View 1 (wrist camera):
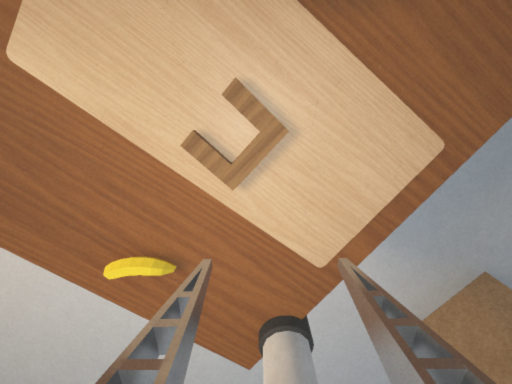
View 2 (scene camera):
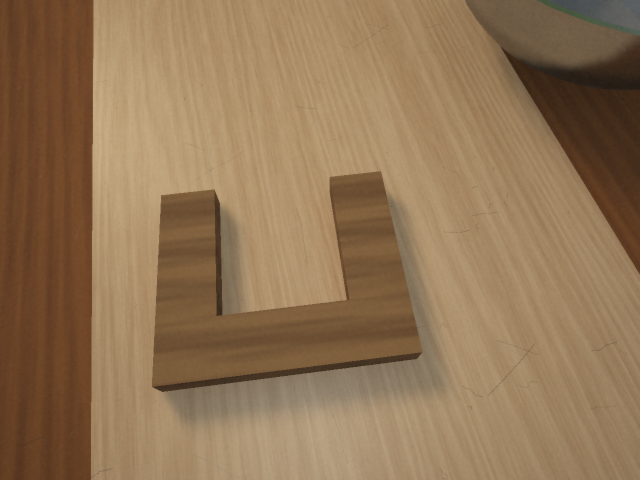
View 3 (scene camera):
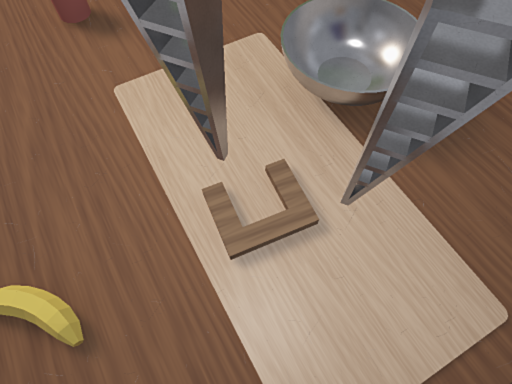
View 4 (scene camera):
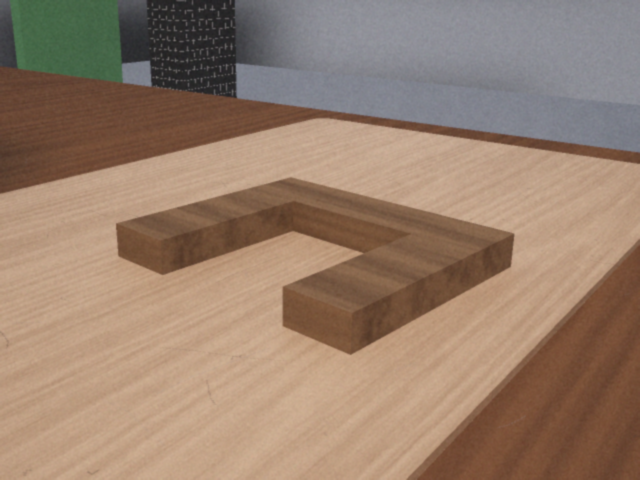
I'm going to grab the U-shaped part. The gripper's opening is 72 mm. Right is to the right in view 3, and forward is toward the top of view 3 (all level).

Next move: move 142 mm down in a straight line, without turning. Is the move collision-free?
Yes
